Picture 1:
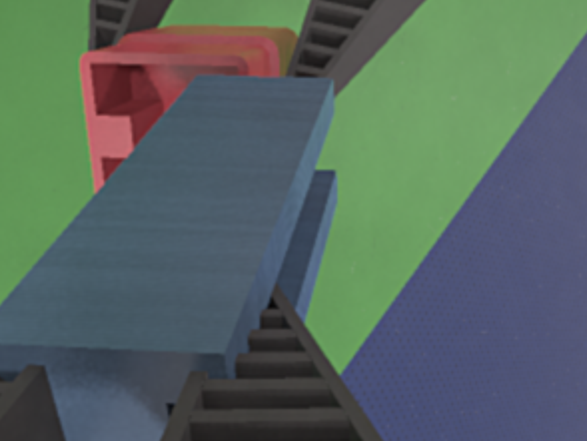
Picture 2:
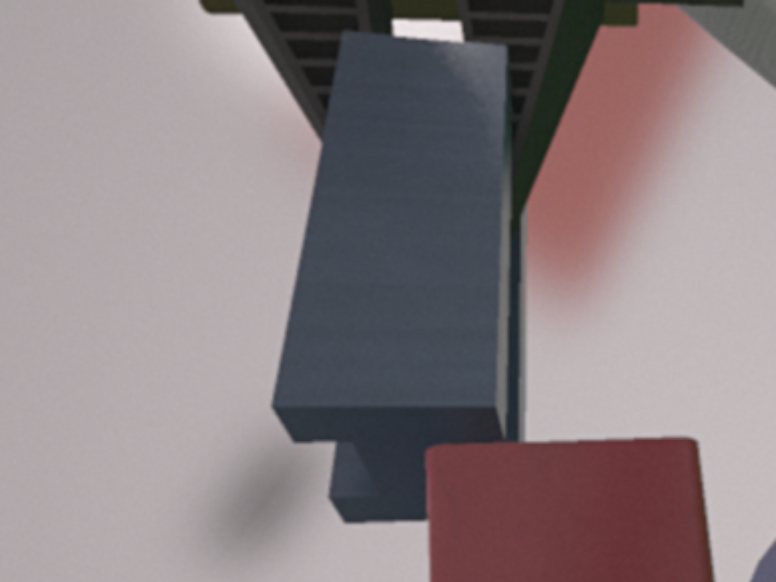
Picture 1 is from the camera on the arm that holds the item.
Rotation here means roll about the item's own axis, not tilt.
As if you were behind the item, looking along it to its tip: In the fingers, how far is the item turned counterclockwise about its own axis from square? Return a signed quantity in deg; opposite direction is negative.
1

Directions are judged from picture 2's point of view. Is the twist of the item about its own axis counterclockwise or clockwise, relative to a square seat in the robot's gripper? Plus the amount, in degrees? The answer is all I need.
1° clockwise
